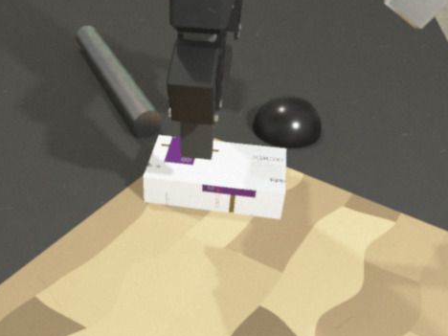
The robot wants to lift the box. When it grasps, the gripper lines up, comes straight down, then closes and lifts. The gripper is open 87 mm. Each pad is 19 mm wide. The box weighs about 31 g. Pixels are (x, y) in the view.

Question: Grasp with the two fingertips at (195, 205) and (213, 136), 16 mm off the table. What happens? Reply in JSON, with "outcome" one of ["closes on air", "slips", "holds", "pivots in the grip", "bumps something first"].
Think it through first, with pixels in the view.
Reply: Way in: clear.
The fingers overlap it by 7 mm from their tips.
Width at the pads: 53 mm
Once gripped, the pads press on it head-on.
Weight: about 31 g
Center of mass: (216, 174), 9 mm horizontally from the middle of where it's gripped
The pads can hold that.
Answer: {"outcome": "holds"}
